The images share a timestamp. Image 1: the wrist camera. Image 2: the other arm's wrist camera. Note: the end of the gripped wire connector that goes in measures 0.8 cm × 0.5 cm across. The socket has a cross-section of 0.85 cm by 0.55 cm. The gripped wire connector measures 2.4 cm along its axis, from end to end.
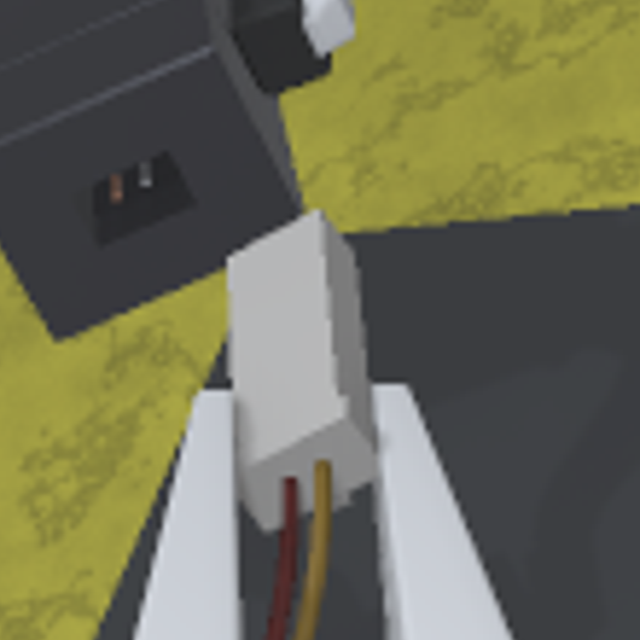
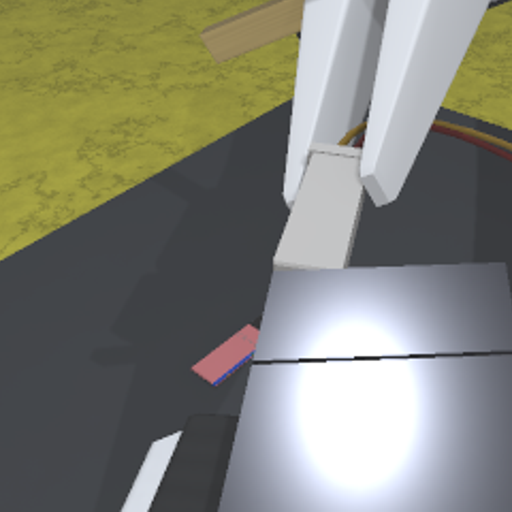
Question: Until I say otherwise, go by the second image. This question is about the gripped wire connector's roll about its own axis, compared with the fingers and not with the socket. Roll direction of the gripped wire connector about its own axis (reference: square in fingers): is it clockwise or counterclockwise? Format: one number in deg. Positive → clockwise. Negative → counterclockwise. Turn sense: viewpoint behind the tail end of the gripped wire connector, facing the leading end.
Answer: -31
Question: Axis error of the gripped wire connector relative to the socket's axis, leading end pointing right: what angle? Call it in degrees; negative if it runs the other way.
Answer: -5
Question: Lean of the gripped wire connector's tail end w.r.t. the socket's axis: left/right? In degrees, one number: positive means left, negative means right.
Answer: -5
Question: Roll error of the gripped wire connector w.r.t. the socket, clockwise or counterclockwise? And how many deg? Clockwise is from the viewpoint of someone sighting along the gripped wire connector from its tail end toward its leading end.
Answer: counterclockwise, 8°
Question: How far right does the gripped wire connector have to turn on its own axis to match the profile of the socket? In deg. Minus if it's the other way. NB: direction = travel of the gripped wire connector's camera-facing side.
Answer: -8
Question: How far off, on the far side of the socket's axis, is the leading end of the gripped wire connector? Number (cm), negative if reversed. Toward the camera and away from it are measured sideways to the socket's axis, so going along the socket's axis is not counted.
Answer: 0.46
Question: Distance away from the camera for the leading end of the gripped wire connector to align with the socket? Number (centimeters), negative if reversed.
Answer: -0.46
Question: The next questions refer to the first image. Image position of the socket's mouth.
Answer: [133, 199]
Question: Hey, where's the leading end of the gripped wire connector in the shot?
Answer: [291, 253]
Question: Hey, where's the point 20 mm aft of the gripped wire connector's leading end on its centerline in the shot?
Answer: [303, 435]
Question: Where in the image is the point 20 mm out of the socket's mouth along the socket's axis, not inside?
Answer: [153, 356]
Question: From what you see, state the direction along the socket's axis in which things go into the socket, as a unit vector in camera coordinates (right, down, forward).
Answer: [-0.15, -0.38, 0.91]
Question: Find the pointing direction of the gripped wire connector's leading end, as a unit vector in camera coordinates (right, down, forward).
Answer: [-0.06, -0.42, 0.90]
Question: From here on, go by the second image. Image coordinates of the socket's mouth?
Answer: [394, 336]
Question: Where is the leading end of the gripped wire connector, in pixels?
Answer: [306, 283]
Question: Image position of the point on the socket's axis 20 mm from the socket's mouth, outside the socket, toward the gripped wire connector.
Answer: [397, 206]
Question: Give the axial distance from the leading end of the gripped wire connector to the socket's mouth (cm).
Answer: 1.07 cm
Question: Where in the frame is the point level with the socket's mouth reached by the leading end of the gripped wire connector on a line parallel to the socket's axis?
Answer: [292, 361]
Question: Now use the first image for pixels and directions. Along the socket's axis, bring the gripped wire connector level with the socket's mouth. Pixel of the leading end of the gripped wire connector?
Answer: [273, 174]
